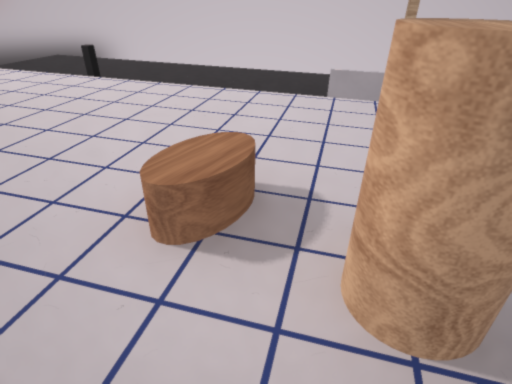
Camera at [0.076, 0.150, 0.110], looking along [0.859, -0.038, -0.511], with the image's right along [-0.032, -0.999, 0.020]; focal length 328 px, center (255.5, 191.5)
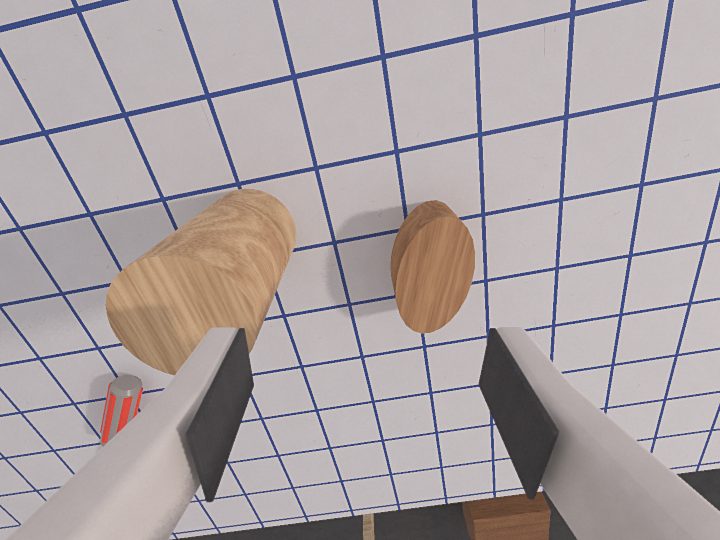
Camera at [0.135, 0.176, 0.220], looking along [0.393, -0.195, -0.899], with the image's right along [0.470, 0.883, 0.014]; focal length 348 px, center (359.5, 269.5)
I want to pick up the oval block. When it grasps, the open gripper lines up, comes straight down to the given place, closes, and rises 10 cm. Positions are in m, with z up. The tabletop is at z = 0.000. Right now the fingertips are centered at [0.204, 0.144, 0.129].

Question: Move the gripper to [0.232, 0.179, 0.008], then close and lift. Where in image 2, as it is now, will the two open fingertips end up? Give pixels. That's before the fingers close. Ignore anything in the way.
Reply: [370, 242] and [487, 242]

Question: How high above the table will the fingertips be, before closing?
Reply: 0.008 m

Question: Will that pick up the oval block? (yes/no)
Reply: yes

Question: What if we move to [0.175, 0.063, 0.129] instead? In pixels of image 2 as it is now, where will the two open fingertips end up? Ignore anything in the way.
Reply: [4, 388] and [231, 387]

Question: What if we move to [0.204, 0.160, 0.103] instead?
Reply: [301, 297] and [500, 297]

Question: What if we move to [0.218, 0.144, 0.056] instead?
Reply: [302, 283] and [446, 283]

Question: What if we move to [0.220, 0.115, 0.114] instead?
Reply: [225, 385] and [416, 384]
